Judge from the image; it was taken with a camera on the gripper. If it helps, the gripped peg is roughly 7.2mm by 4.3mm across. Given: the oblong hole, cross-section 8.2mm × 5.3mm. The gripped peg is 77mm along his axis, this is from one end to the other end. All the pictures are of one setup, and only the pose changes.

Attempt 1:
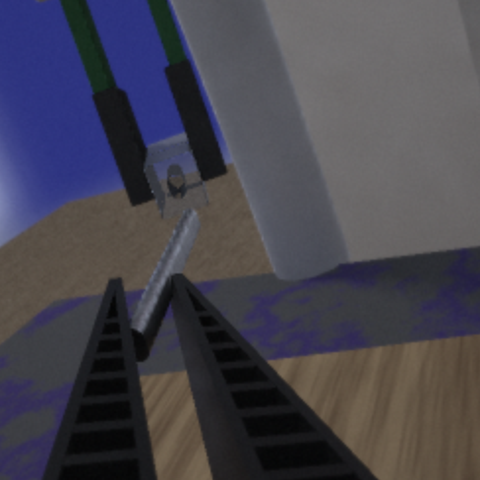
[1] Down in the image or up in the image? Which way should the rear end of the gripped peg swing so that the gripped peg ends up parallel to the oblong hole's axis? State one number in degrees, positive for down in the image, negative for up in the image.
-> -1

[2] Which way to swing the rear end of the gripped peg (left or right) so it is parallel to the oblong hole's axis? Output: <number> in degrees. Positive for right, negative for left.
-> 10

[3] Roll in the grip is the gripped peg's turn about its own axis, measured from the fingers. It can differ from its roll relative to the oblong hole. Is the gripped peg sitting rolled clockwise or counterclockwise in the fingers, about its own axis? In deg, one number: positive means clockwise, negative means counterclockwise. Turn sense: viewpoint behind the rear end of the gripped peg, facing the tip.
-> -19

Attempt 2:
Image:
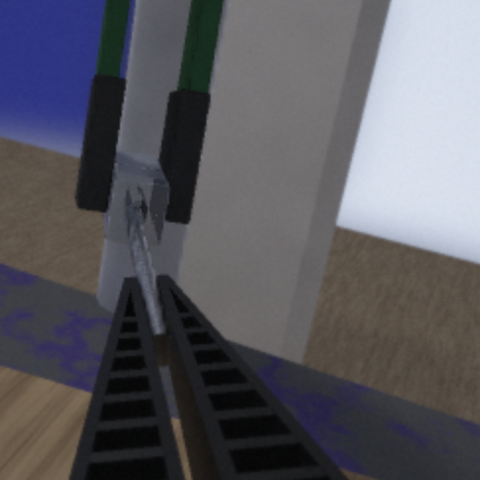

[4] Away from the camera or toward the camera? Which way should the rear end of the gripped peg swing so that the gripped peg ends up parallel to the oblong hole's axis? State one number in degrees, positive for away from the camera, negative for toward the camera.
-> 0

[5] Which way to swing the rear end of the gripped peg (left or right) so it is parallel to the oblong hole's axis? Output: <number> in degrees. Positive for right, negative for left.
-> 0

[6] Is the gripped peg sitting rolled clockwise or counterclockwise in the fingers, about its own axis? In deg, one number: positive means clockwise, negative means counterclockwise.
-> 0

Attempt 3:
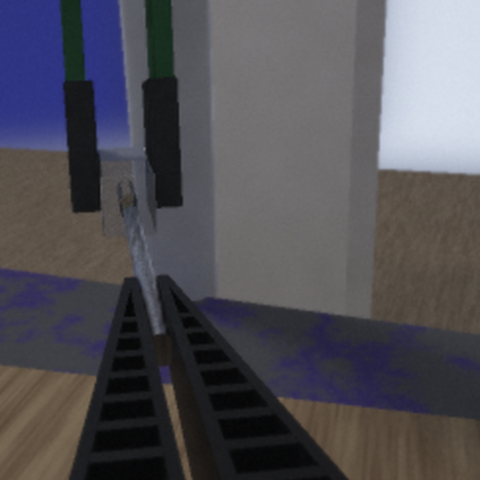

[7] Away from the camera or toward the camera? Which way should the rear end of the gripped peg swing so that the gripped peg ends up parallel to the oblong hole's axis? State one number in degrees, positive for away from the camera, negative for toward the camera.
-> 0

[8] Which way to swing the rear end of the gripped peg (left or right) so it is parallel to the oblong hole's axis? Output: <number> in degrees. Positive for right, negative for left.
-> 0

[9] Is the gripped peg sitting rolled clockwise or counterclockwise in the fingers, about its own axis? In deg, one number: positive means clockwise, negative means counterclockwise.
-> 0
